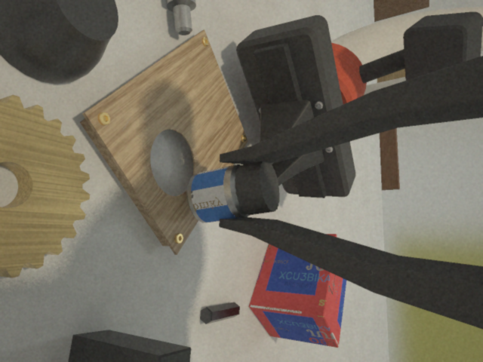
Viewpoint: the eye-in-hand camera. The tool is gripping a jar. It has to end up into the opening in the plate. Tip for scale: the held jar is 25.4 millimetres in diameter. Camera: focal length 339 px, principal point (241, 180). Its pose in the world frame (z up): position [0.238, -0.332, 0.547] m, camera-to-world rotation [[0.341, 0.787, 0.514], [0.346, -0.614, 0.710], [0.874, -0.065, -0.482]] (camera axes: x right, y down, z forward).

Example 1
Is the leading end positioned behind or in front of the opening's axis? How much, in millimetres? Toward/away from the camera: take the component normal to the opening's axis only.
9.1 mm behind
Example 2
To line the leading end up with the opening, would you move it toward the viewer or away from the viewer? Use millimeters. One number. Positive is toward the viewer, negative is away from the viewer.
9.1
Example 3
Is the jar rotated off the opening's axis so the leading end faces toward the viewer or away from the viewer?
Toward
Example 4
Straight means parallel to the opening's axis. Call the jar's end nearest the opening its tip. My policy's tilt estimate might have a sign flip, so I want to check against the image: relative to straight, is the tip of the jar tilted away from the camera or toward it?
The tip is tilted toward the camera.
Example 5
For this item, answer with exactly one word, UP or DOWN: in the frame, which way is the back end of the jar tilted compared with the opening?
UP
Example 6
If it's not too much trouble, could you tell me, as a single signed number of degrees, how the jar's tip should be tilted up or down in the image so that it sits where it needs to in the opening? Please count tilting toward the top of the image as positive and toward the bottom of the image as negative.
+6°
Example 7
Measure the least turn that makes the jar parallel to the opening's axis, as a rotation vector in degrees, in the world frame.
[7, 3, 0]
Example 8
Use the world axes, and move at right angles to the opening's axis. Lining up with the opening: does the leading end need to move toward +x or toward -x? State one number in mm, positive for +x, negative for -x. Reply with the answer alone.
-20.5
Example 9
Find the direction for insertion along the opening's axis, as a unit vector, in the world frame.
[0.00, 0.00, -1.00]
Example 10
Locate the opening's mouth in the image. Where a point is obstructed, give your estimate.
(175, 162)
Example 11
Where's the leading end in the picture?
(199, 198)
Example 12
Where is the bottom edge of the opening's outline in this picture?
(178, 195)
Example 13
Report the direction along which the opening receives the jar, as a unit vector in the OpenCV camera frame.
[-0.87, 0.06, 0.48]
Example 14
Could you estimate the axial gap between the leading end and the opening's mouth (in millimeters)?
5.5
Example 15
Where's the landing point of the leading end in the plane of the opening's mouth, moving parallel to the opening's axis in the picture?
(190, 198)
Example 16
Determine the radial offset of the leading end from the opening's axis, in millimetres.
20.8
